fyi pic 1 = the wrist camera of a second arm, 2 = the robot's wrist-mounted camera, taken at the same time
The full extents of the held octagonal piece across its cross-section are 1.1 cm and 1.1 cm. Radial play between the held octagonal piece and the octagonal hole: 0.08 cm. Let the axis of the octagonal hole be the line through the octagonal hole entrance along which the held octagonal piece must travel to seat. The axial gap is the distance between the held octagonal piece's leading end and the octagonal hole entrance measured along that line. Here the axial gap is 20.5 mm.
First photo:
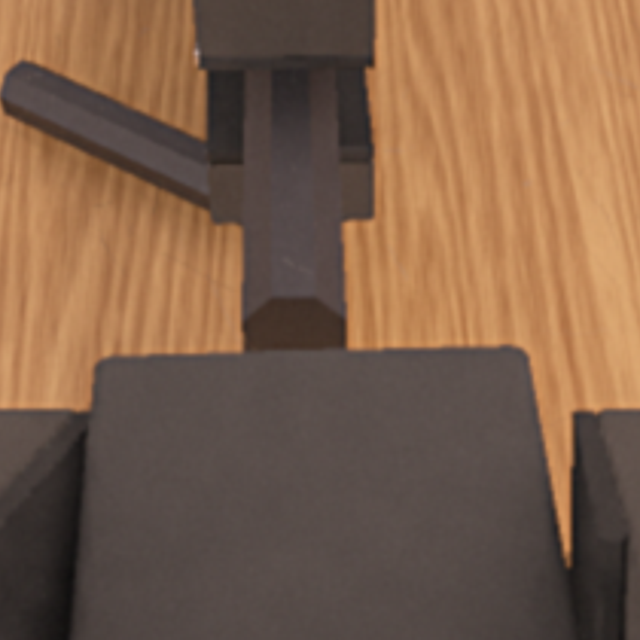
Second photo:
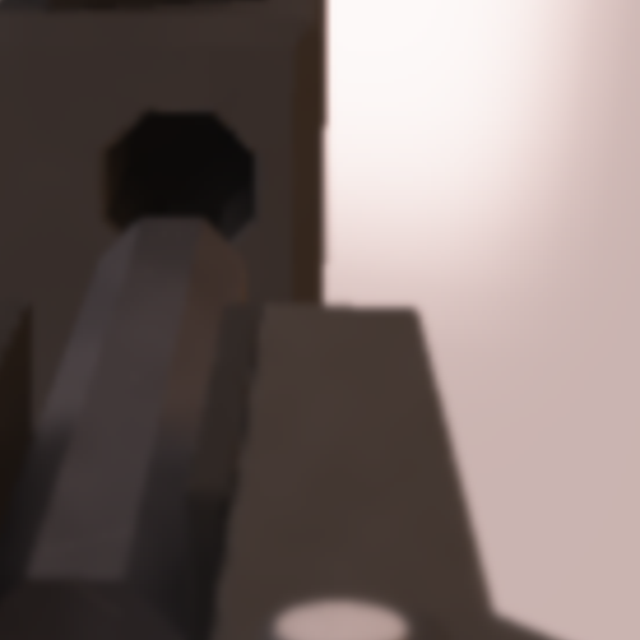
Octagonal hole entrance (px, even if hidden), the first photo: (264, 475)
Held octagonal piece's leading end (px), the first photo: (295, 338)
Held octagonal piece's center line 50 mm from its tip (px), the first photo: (290, 73)
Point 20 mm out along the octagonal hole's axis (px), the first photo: (262, 335)
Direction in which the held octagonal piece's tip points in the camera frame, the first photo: [0.09, 0.73, -0.68]
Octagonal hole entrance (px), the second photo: (179, 186)
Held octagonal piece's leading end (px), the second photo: (173, 288)
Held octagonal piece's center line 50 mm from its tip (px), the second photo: (115, 525)
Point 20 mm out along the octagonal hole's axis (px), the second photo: (160, 243)
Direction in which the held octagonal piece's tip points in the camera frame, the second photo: [0.00, -0.31, 0.95]
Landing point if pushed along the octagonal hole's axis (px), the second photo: (191, 226)
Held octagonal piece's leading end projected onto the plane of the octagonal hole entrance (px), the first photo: (300, 481)

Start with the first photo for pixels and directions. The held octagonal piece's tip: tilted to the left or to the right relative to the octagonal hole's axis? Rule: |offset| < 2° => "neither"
neither

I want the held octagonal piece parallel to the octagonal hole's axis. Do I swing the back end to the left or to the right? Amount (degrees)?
Left, 1°

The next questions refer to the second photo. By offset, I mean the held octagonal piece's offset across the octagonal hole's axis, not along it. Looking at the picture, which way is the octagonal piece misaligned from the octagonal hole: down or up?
Down

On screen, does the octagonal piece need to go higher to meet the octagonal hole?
Yes
